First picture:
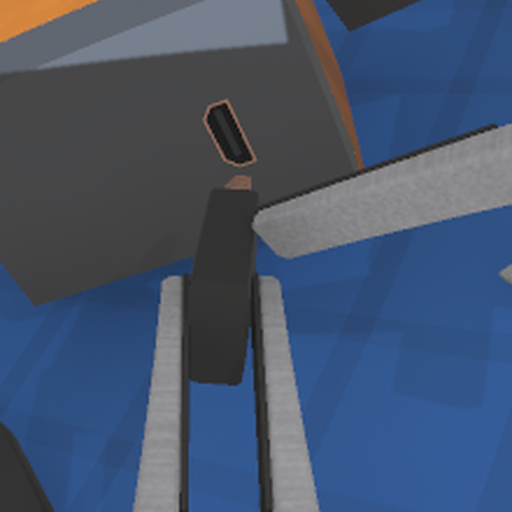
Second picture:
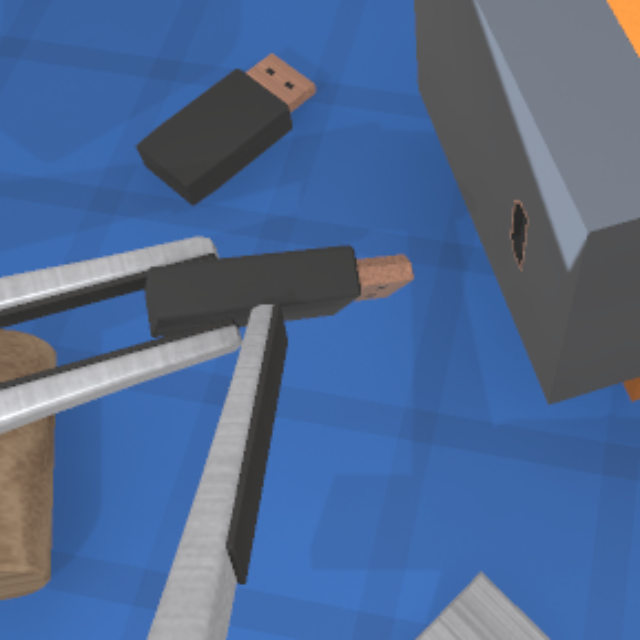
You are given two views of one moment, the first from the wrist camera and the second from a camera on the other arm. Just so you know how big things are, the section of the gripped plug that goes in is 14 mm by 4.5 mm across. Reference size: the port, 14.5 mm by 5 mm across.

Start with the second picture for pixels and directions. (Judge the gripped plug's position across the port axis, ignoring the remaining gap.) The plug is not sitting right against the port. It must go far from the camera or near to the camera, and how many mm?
Near to the camera, by 1.5 mm.
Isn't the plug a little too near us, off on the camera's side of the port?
No
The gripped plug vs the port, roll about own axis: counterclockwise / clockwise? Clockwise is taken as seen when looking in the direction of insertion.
Clockwise
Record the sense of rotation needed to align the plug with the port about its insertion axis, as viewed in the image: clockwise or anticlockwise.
anticlockwise
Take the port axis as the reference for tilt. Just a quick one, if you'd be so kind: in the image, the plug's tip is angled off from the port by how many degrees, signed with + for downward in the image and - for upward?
+8°
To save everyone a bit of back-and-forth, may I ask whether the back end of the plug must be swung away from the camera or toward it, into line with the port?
Away
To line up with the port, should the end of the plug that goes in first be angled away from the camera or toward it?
toward
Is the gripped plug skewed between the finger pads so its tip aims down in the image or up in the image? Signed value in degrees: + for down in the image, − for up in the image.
6
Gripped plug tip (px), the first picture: (237, 212)
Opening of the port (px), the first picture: (228, 135)
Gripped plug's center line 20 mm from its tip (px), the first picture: (227, 269)
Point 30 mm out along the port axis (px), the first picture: (233, 241)
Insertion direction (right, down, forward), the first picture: [0.00, -0.71, 0.70]
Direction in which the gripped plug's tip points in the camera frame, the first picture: [0.12, -0.51, 0.85]
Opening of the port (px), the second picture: (518, 232)
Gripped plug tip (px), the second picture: (398, 274)
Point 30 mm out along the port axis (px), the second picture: (339, 283)
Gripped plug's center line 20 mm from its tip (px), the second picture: (275, 289)
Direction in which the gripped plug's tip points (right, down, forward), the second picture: [0.92, -0.13, 0.37]
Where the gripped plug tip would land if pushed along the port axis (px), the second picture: (518, 241)
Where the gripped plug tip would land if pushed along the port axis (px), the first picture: (233, 142)
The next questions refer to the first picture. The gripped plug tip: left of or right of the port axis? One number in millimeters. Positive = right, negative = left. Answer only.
1.0
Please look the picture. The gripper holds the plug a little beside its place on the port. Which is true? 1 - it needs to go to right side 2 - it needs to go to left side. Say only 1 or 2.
2
